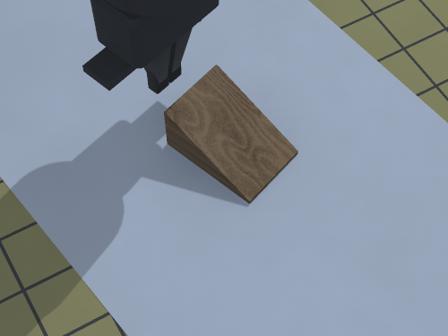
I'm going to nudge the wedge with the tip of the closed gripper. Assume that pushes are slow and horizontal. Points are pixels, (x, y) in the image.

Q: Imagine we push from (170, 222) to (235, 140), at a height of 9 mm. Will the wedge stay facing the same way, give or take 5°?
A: No.
